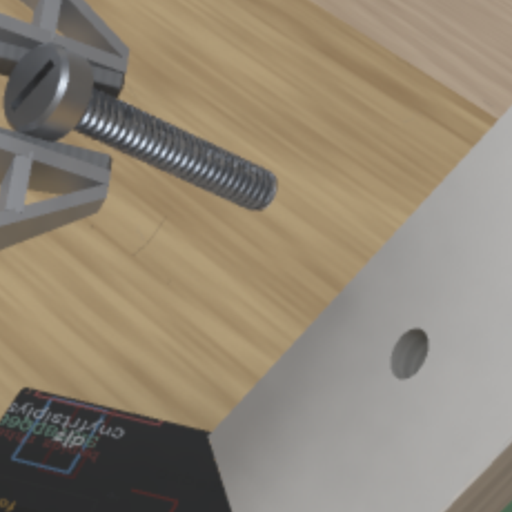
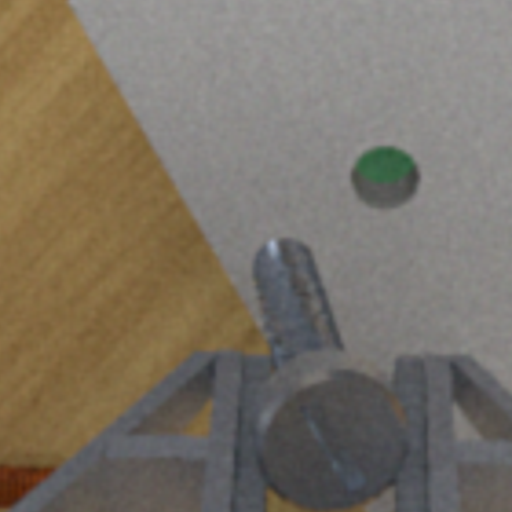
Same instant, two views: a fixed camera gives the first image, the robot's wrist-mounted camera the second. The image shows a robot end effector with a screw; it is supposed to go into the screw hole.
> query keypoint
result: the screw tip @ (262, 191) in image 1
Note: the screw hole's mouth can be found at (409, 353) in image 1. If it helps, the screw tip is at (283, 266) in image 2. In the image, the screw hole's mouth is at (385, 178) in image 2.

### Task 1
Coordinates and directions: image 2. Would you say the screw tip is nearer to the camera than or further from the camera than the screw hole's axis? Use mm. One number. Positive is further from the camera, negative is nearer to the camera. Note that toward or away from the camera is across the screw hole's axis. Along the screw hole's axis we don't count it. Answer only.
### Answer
-4

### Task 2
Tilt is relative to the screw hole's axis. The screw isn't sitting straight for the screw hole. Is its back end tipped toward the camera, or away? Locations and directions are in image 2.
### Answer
Toward

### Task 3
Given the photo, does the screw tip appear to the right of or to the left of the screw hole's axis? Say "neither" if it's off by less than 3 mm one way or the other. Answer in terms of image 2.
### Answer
Left

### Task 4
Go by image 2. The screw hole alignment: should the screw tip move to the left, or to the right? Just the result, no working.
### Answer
Right
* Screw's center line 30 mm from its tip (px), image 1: (94, 114)
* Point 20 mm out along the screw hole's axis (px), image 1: (304, 301)
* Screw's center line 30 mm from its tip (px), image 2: (318, 392)
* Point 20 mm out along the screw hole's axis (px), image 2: (388, 253)
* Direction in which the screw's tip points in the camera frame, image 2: [-0.14, -0.22, 0.97]
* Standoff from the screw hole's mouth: 32 mm
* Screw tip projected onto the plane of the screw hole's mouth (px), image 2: (293, 143)
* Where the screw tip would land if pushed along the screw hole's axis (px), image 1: (432, 281)
